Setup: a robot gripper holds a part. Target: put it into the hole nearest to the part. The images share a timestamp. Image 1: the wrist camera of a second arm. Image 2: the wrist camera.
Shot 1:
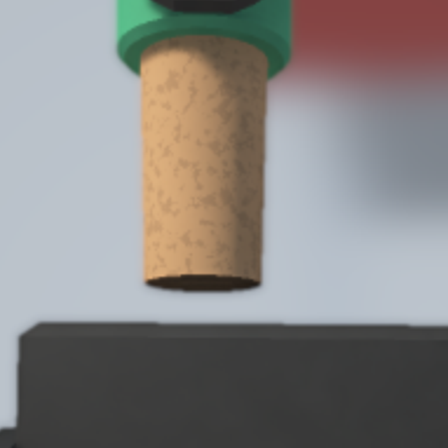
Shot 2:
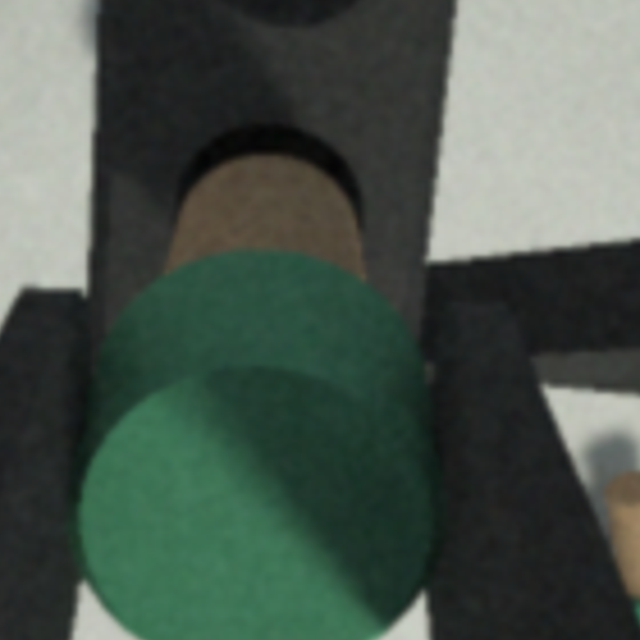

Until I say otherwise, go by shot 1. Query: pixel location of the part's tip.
(203, 284)

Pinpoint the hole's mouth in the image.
(202, 333)

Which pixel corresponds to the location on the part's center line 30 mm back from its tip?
(204, 51)

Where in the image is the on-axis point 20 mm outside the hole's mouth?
(204, 177)

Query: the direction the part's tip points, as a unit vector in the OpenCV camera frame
[0.00, 1.00, -0.04]

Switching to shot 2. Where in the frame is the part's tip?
(266, 241)

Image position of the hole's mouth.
(267, 215)

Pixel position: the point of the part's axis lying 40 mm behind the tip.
(257, 483)

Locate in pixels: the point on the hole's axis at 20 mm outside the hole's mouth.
(264, 308)

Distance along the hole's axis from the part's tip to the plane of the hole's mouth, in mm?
6 mm

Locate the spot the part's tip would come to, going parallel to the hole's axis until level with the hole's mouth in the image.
(267, 215)

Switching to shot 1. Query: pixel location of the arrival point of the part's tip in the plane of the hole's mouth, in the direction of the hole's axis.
(202, 333)

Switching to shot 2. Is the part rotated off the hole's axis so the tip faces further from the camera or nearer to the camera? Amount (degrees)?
Nearer, 0.5°
